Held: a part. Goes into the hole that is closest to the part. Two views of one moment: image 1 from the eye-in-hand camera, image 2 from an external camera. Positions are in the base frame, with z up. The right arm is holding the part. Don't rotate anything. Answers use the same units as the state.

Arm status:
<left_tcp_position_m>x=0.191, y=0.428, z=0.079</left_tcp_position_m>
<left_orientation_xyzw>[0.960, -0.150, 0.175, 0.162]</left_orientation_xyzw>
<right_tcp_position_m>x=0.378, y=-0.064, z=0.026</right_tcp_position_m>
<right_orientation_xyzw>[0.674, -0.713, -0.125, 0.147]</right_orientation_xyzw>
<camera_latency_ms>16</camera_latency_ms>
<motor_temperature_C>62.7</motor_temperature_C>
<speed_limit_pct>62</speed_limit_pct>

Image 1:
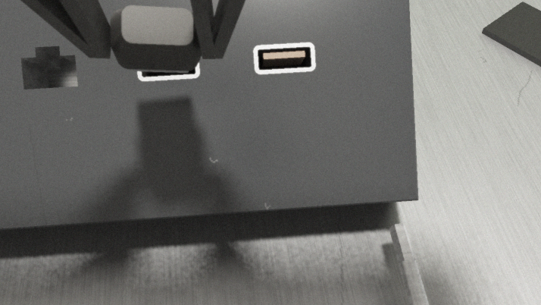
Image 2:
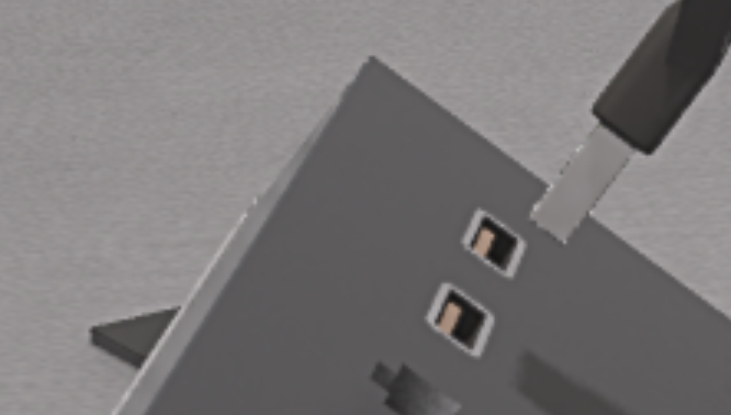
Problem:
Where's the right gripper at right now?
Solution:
x=0.378, y=-0.064, z=0.026

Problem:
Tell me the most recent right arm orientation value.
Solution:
[0.674, -0.713, -0.125, 0.147]
